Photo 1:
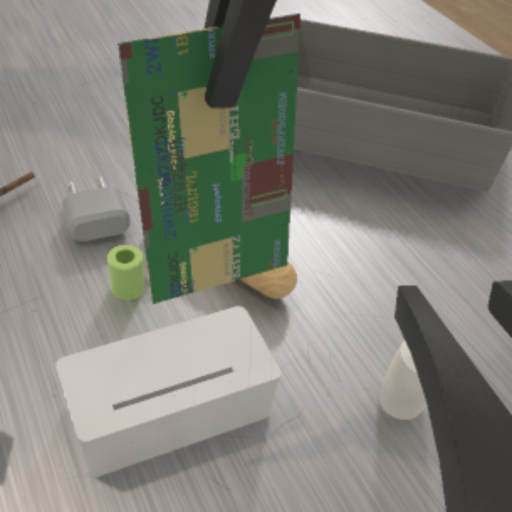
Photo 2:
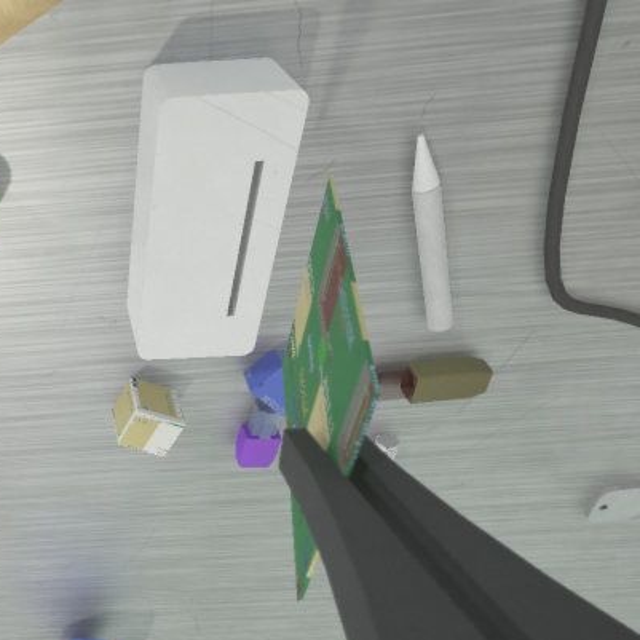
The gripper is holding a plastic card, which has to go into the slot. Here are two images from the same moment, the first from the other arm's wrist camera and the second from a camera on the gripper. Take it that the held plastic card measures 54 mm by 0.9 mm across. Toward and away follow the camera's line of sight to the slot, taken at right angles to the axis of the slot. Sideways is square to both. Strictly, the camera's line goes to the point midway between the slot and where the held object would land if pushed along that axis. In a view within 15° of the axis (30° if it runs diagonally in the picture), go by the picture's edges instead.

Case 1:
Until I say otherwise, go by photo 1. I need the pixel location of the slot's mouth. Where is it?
(174, 387)
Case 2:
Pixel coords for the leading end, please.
(222, 284)
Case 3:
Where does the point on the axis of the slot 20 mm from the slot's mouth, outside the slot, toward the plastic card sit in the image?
(174, 362)
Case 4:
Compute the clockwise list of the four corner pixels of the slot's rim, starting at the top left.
(112, 405), (231, 366), (234, 371), (114, 410)
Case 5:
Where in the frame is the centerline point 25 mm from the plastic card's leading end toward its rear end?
(219, 224)
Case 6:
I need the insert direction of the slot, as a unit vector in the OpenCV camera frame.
[-0.03, 0.62, 0.79]
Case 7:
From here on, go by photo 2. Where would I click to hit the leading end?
(305, 279)
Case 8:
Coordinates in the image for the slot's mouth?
(244, 244)
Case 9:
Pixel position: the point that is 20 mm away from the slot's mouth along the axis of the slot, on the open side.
(258, 273)
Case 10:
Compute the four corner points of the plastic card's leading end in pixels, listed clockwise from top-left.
(327, 182), (331, 182), (286, 360), (283, 360)
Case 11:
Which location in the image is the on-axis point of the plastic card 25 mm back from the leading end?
(311, 330)
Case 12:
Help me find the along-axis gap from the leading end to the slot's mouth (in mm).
59.2 mm
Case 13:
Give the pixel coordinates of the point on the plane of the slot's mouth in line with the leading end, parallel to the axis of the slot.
(250, 190)
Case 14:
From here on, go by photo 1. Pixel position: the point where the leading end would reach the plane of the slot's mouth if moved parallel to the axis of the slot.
(213, 372)
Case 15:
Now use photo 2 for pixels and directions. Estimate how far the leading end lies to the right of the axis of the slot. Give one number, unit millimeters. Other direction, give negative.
9.7
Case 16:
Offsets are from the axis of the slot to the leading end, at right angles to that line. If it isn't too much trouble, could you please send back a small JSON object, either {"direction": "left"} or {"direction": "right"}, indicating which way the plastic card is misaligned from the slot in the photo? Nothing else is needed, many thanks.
{"direction": "right"}
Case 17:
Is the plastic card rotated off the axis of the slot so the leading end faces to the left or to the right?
right
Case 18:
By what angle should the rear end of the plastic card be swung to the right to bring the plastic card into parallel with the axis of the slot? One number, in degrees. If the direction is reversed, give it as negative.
11
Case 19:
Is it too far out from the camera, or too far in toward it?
Too far in toward the camera, 16.1 mm.
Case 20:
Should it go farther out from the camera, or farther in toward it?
Farther out from the camera, 16.1 mm.
